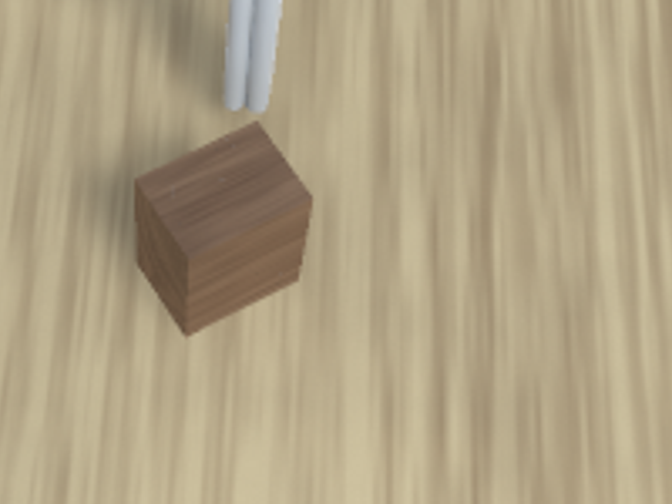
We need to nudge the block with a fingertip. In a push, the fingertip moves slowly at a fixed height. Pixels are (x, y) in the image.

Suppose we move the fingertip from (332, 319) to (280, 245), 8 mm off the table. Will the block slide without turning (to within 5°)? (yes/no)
no
